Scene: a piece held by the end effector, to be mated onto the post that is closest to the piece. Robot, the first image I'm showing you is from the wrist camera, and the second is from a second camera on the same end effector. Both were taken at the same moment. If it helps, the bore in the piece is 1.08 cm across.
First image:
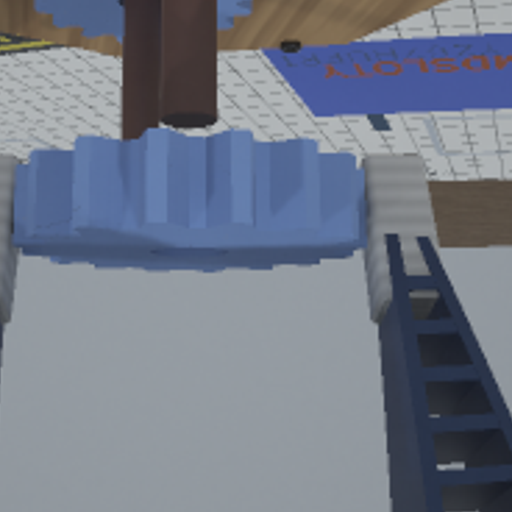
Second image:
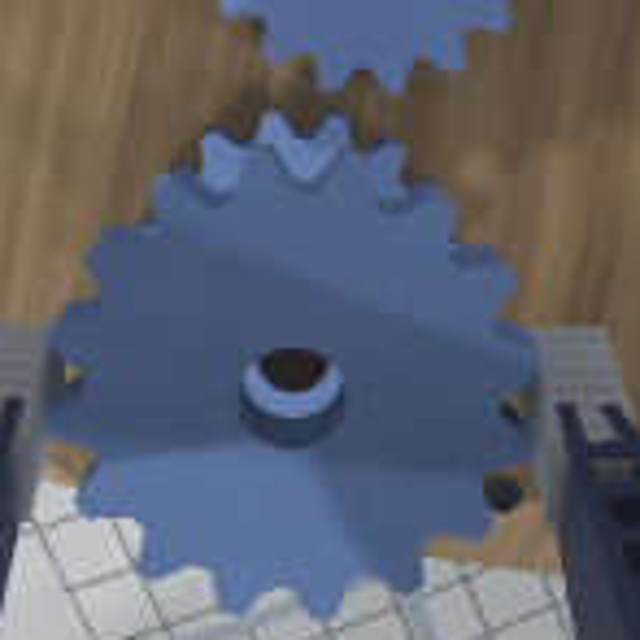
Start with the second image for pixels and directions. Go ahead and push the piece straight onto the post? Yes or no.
Yes. It's lined up and straight, so push it straight on.
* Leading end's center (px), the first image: (189, 176)
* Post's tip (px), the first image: (189, 120)
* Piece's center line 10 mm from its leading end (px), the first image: (189, 244)
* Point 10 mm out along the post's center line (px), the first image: (189, 187)
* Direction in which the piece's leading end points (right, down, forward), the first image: [0.00, -0.98, 0.21]
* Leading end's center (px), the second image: (292, 370)
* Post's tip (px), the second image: (293, 358)
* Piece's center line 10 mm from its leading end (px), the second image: (292, 396)
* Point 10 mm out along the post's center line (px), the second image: (293, 382)
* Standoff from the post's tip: 8.1 mm
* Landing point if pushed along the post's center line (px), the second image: (293, 351)
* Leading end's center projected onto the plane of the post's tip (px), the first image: (189, 122)
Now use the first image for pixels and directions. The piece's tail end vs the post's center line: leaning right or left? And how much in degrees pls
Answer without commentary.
0 degrees
